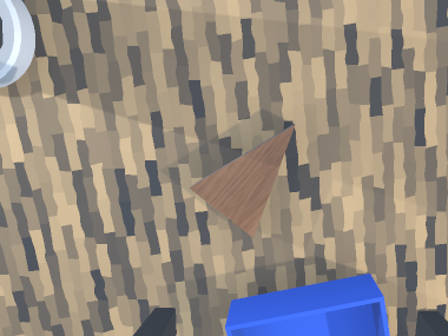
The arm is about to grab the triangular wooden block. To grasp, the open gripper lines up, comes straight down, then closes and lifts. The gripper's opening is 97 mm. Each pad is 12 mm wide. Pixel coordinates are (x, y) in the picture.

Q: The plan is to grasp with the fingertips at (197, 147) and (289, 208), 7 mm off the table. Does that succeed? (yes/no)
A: yes
